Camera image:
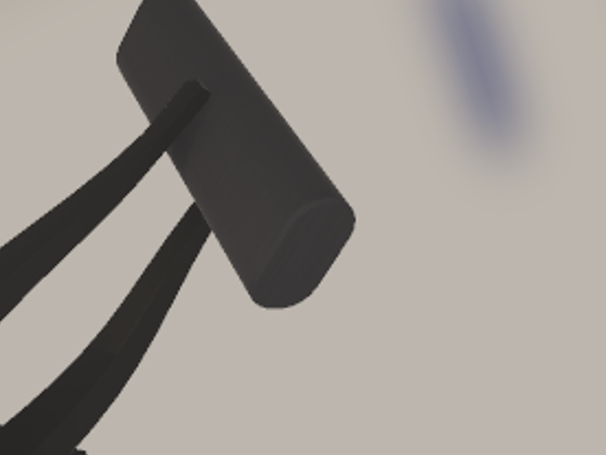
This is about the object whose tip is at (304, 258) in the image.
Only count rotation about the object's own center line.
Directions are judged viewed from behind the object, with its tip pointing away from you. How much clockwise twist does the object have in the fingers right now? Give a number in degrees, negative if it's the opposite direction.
13
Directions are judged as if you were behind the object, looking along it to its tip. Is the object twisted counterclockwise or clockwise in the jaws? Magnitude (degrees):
13° clockwise
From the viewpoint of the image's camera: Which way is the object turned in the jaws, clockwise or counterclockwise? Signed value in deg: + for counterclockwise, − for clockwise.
13
